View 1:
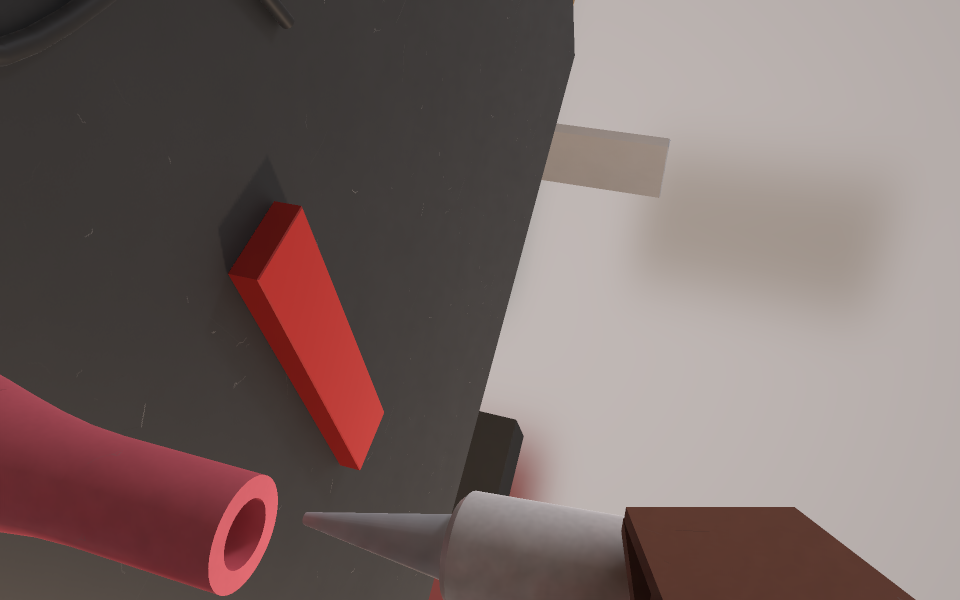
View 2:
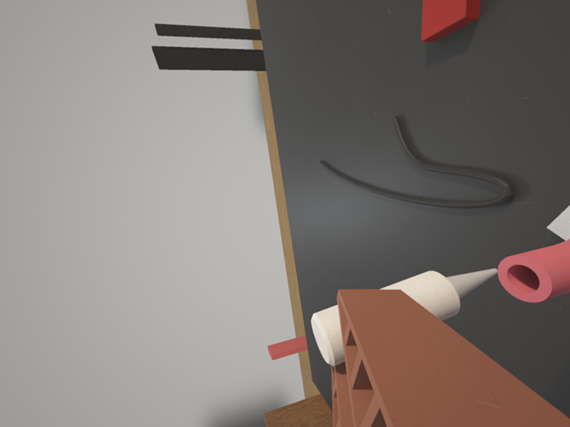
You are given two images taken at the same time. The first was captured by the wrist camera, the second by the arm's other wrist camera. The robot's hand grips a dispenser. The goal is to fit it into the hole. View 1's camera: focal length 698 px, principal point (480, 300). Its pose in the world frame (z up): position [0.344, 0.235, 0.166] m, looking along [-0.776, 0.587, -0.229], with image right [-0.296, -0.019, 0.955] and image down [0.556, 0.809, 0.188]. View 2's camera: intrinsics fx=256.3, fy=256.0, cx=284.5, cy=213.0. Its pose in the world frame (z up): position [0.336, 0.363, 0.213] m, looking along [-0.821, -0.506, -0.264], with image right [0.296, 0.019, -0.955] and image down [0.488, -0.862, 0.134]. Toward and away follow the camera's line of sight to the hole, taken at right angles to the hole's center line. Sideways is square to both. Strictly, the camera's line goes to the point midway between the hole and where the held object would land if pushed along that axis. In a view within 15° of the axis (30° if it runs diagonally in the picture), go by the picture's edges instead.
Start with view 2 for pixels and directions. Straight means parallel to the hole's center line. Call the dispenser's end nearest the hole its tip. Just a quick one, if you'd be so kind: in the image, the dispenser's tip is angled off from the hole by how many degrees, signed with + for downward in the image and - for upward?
-5°

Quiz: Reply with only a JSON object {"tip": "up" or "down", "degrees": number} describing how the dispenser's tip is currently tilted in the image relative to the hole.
{"tip": "up", "degrees": 5}

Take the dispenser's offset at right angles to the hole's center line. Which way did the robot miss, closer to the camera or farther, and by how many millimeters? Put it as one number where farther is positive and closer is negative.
+2 mm

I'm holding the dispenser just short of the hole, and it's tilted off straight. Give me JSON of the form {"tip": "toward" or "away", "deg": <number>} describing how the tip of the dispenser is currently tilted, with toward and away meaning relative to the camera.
{"tip": "toward", "deg": 7}

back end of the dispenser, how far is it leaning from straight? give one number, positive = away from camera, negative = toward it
+7°

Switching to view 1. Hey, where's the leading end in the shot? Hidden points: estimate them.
(305, 518)

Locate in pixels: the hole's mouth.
(245, 533)

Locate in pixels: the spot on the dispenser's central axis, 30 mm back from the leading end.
(541, 566)

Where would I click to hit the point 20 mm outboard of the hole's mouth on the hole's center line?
(400, 580)

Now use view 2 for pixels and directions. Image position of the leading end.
(495, 270)

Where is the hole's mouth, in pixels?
(522, 278)

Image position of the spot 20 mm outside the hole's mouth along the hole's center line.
(472, 292)

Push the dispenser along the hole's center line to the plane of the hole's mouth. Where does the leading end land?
(508, 267)

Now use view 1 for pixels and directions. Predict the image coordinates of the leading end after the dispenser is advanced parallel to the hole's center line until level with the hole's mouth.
(266, 507)

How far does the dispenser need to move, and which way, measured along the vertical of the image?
4 mm toward the bottom

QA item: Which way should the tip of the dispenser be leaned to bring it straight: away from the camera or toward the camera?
The tip should be leaned 8° toward the camera.
